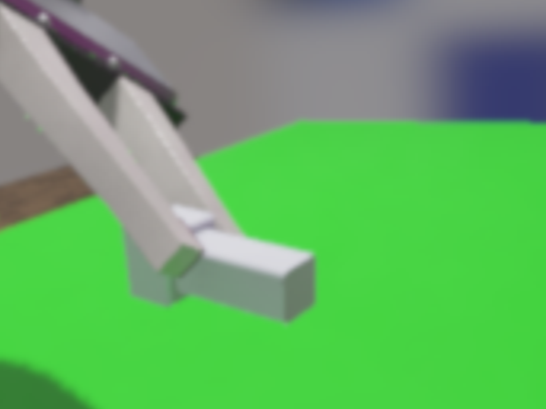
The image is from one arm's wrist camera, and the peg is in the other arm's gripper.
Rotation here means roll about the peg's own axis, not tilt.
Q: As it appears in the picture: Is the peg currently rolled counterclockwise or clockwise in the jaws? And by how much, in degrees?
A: 31 degrees counterclockwise
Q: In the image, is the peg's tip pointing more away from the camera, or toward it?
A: toward
